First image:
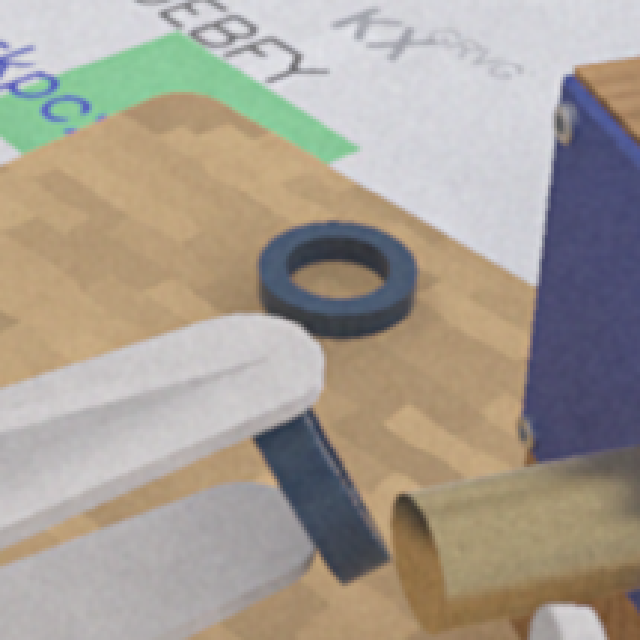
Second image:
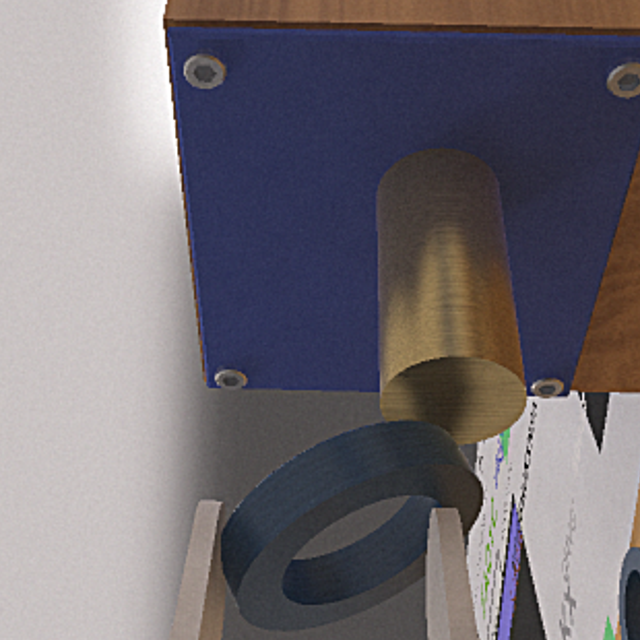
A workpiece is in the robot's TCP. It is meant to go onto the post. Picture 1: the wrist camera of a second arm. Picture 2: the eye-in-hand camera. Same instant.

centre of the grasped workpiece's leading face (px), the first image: [327, 443]
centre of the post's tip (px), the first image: [417, 563]
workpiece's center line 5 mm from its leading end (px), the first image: [296, 460]
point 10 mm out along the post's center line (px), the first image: [352, 577]
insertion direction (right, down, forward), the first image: [0.96, -0.16, 0.21]
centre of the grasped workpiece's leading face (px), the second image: [340, 507]
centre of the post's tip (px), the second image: [453, 403]
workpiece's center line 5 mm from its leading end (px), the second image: [355, 535]
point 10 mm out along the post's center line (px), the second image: [457, 462]
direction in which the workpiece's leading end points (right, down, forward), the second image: [-0.40, -0.68, 0.61]
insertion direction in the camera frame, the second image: [0.03, -0.73, 0.68]
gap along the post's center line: 10.1 mm
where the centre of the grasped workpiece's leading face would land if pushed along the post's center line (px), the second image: [341, 448]
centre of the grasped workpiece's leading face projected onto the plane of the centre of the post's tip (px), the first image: [392, 430]
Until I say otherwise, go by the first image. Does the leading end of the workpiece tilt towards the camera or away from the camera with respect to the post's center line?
towards
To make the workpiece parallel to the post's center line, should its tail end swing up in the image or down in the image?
up
